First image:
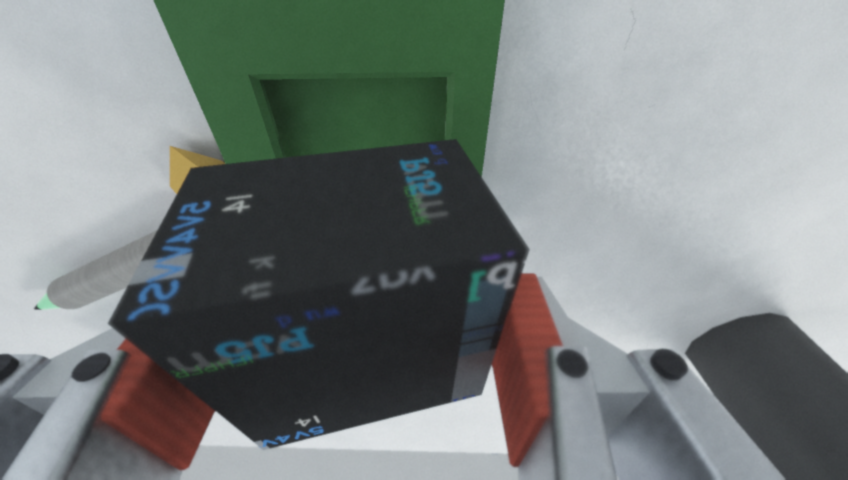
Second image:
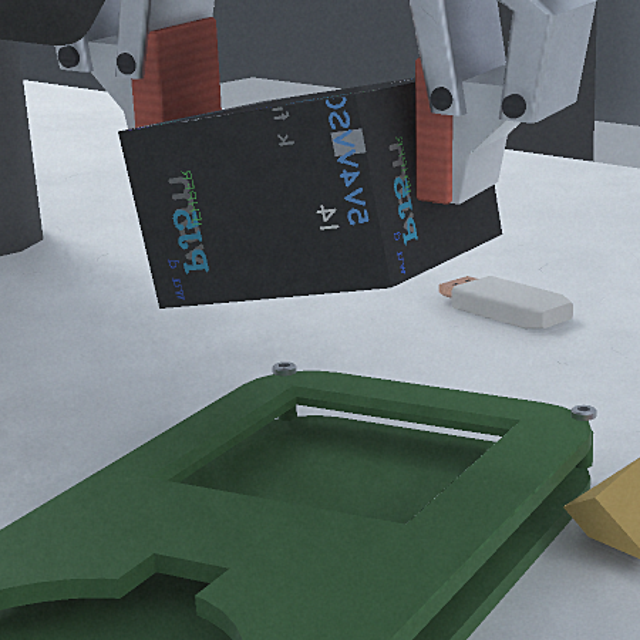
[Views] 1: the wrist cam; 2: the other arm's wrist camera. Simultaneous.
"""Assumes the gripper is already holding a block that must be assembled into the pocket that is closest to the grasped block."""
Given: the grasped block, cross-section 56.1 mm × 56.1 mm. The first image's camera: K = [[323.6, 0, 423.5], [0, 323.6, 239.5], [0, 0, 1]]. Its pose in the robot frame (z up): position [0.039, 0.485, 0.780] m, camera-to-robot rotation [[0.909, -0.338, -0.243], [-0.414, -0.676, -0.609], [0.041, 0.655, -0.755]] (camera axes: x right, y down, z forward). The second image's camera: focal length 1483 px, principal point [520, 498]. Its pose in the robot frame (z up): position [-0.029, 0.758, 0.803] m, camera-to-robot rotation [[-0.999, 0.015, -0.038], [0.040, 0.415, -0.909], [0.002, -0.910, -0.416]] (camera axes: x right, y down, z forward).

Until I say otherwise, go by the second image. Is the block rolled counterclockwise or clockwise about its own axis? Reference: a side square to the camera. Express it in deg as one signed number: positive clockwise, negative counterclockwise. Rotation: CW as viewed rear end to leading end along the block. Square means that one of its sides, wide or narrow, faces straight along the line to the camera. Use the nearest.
31
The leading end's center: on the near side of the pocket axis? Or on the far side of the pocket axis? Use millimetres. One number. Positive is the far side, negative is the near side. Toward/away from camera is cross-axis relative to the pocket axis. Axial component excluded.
1.6
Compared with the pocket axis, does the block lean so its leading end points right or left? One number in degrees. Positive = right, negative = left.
8
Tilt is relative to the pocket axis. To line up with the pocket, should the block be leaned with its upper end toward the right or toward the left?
Its upper end should be leaned toward the right.
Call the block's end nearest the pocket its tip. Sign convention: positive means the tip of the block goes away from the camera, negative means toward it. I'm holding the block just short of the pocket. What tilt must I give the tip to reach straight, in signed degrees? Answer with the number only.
8
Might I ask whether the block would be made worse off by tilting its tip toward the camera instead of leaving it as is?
Yes
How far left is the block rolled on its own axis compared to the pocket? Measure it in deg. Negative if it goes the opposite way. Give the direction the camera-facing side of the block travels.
0
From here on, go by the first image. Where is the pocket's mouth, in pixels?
[365, 166]
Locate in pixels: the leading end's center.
[351, 244]
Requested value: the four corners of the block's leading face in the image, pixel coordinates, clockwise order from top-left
[190, 167], [456, 138], [444, 288], [276, 320]
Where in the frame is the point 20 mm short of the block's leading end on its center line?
[358, 302]
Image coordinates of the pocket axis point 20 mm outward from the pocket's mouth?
[359, 196]
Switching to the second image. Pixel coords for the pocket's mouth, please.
[343, 447]
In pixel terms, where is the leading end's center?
[337, 270]
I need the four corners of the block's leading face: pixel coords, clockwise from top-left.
[159, 308], [294, 256], [502, 234], [391, 288]
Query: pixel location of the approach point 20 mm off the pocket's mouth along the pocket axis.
[339, 365]
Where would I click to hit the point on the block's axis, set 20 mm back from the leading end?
[319, 179]
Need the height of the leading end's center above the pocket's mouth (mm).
41.6
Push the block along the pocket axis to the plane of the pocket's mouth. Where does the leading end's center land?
[346, 444]
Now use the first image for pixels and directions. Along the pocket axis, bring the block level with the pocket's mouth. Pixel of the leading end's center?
[365, 170]
